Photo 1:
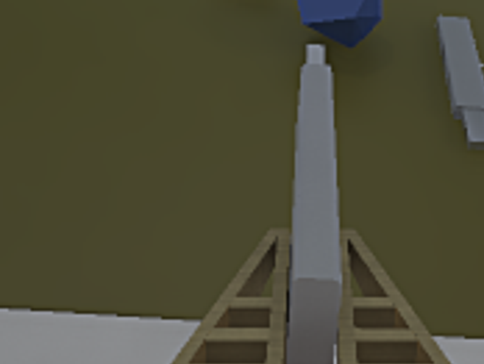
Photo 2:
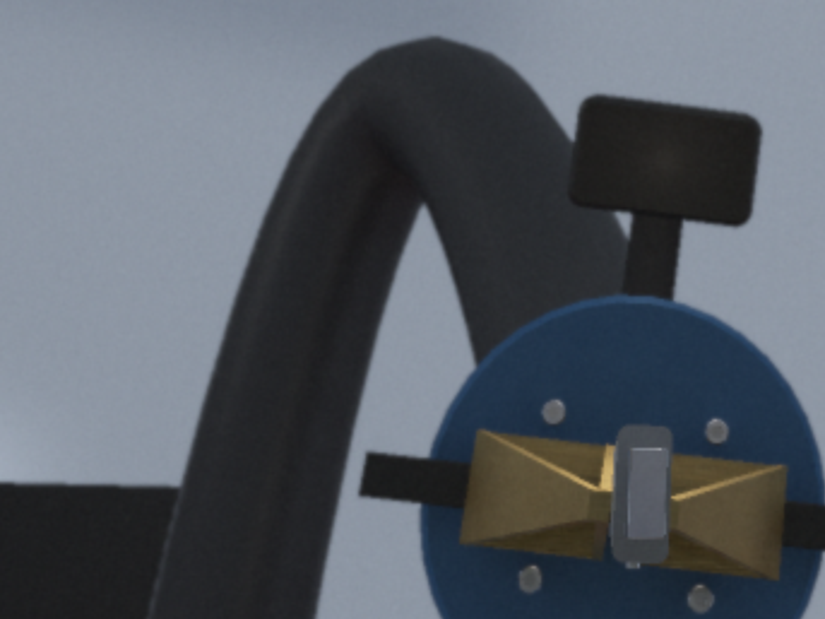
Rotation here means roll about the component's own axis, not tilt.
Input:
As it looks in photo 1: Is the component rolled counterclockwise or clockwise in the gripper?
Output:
clockwise
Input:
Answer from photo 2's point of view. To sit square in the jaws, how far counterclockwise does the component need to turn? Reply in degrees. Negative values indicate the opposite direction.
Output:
-5
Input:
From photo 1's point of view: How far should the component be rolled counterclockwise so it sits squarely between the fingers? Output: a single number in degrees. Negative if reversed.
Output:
5
